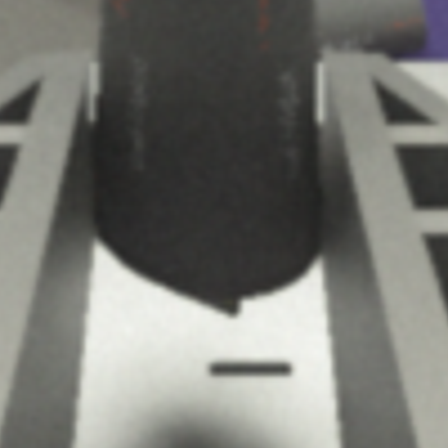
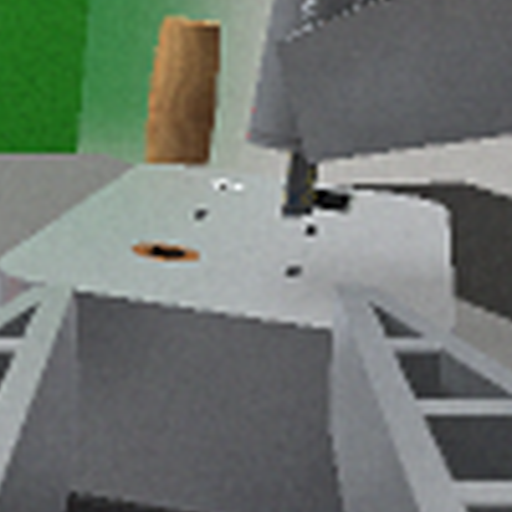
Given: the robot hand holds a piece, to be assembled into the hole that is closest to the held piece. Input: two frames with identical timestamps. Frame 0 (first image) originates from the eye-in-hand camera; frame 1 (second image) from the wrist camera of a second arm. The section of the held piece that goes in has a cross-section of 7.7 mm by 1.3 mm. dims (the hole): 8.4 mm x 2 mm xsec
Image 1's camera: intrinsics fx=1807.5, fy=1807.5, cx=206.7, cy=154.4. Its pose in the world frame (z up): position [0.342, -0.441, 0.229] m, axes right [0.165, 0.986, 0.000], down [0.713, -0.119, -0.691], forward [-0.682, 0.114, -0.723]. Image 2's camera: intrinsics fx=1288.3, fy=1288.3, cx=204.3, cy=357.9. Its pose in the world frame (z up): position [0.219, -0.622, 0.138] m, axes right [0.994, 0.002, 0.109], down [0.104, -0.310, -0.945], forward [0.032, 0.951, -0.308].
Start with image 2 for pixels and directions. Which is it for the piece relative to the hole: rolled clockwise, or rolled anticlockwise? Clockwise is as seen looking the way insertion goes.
Clockwise
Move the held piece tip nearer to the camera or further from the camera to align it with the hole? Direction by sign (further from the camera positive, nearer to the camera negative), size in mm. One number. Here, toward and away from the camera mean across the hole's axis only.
4.5
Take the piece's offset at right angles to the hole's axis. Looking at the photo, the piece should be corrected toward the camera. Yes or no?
No
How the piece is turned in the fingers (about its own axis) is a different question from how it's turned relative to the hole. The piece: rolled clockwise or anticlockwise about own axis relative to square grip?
Clockwise
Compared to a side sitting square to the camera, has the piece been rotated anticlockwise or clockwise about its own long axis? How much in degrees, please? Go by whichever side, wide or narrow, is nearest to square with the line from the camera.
Can't tell exactly from this view: somewhere between 56° clockwise and 7° clockwise. A closer look or another angle would help.
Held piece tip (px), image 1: [203, 300]
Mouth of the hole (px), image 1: [250, 368]
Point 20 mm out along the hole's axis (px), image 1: [254, 232]
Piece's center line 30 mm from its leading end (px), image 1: [206, 66]
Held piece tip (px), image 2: [296, 215]
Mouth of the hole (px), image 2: [293, 271]
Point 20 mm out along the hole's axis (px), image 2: [310, 148]
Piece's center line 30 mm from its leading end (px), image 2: [323, 18]
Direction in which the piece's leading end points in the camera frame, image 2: [-0.11, 0.95, 0.30]
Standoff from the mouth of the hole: 10.0 mm
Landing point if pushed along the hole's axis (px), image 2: [288, 277]
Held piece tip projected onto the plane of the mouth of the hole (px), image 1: [203, 365]
